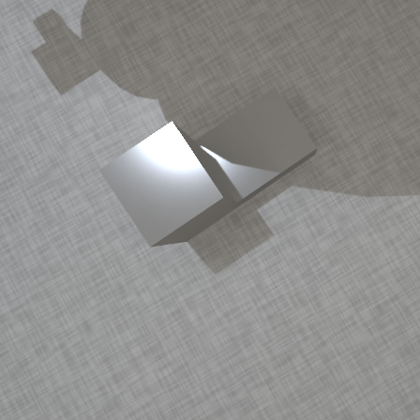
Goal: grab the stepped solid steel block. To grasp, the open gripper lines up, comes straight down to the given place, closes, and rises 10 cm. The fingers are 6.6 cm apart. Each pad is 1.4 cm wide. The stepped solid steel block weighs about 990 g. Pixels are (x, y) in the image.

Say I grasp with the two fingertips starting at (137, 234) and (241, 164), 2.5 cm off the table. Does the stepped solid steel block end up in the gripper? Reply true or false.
true
